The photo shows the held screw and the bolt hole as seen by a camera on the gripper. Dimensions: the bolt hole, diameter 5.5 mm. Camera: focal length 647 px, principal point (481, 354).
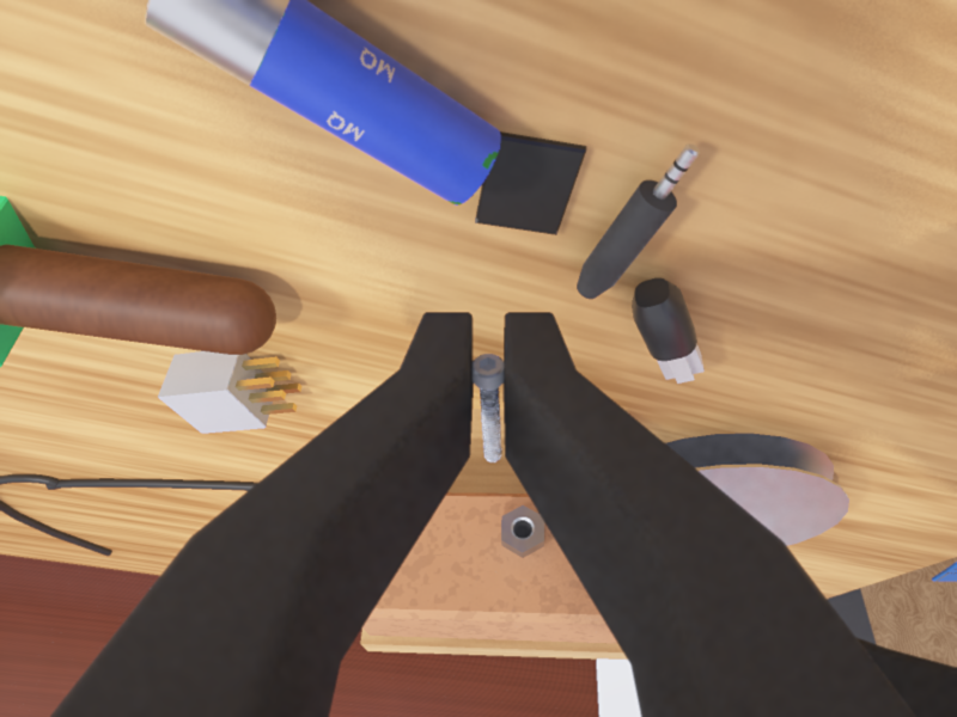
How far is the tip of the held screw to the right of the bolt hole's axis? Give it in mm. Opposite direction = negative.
-6
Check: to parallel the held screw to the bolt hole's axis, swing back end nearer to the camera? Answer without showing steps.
Yes
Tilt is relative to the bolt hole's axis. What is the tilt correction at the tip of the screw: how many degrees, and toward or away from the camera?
7° away from the camera
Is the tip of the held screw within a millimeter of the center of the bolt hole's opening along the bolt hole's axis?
No
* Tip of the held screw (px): (493, 455)
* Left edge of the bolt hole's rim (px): (512, 529)
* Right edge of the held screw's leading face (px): (501, 454)
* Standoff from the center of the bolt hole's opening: 47 mm
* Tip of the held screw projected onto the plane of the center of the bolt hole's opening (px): (502, 530)
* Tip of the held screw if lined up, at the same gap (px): (517, 452)
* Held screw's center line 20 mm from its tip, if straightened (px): (487, 409)
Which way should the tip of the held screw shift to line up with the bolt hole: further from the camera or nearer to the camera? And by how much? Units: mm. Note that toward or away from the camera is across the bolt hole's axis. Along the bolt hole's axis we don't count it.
0 mm
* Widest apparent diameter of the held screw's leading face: 17 px
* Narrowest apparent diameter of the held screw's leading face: 14 px
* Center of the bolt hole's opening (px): (522, 528)
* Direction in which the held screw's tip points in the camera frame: [0.04, 0.67, 0.74]
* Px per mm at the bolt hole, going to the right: 3.5
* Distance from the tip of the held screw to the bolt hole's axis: 6 mm
